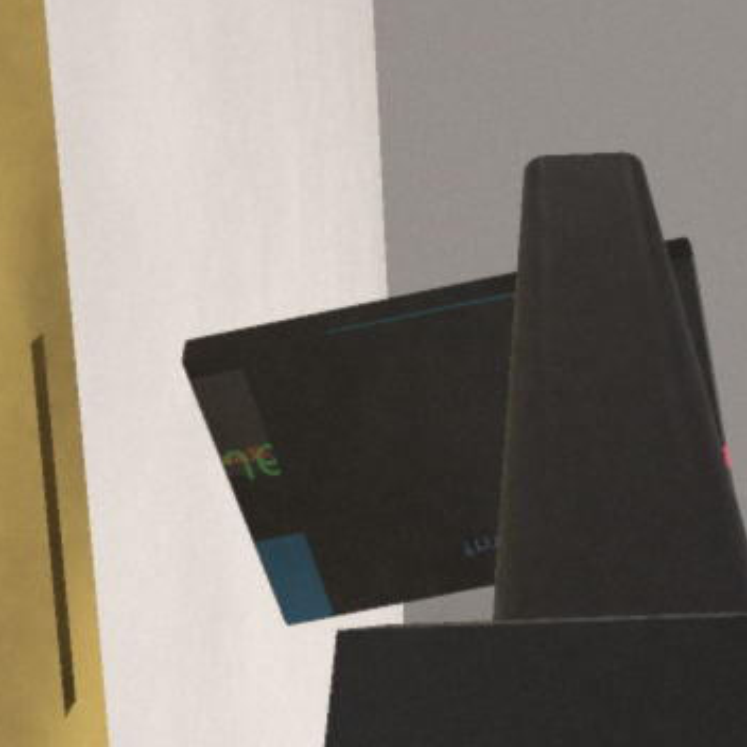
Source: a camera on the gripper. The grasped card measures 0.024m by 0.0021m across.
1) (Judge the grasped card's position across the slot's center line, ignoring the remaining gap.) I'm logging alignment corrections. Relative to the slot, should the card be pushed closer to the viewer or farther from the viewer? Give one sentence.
It should be pushed closer to the viewer.
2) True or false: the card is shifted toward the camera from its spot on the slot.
False
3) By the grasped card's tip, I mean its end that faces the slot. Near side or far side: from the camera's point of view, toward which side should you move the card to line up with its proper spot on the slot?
Near side
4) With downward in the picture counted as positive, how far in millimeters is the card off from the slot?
-1.8 mm
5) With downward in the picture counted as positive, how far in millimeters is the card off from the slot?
-1.8 mm
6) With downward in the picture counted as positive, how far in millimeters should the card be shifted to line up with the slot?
+1.8 mm
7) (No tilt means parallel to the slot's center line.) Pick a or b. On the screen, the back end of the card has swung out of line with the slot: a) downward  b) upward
b
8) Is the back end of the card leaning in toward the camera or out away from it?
toward
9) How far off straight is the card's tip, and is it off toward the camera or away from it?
3°, away from the camera
